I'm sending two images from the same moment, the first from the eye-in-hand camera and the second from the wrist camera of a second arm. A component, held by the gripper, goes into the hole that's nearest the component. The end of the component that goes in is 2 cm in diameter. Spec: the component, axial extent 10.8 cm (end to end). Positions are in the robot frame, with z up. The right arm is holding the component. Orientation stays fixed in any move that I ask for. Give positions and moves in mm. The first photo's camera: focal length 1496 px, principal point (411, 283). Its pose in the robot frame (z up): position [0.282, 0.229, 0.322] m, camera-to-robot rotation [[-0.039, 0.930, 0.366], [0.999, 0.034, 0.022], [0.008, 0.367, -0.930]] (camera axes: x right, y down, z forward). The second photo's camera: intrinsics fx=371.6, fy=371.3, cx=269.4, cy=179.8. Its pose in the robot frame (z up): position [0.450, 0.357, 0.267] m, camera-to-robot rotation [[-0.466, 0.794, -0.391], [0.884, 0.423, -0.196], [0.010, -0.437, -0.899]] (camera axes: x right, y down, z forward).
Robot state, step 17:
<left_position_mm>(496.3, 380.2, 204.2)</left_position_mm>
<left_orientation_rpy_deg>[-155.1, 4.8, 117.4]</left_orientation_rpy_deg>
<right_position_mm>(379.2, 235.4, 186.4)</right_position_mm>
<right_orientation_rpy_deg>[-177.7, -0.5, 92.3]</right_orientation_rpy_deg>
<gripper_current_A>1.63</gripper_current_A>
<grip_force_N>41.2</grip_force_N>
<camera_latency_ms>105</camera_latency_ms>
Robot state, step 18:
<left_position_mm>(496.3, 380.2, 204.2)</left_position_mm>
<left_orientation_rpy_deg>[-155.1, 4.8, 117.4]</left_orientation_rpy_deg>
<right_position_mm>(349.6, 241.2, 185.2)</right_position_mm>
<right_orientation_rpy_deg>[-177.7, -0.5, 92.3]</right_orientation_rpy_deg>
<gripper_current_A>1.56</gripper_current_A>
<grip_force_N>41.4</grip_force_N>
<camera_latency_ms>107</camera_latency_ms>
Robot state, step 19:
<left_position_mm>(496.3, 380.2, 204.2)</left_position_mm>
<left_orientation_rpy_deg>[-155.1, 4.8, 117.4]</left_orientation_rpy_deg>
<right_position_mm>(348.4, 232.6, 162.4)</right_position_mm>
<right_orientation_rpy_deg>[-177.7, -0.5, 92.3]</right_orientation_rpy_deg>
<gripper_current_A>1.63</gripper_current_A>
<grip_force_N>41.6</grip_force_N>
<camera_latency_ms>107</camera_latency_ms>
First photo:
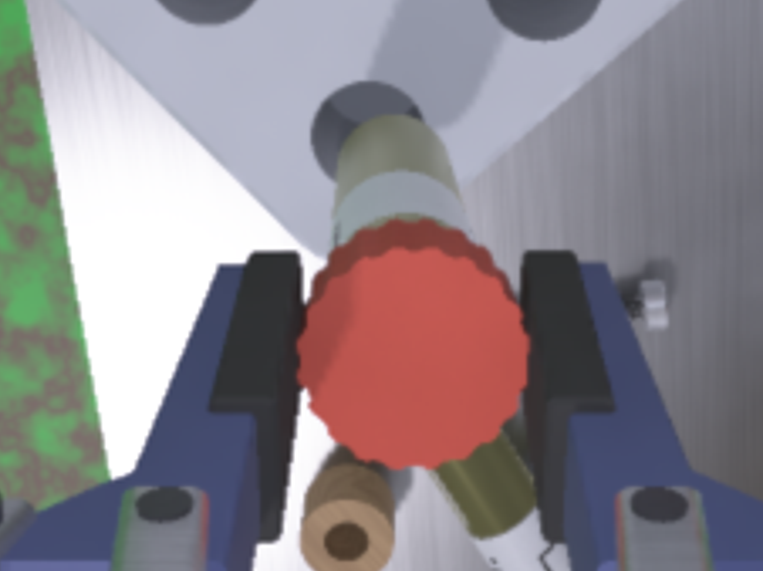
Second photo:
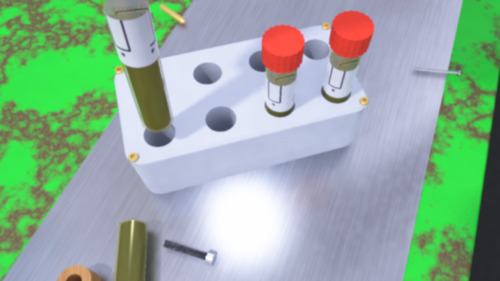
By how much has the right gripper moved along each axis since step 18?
(-1.2, -8.6, -22.8)
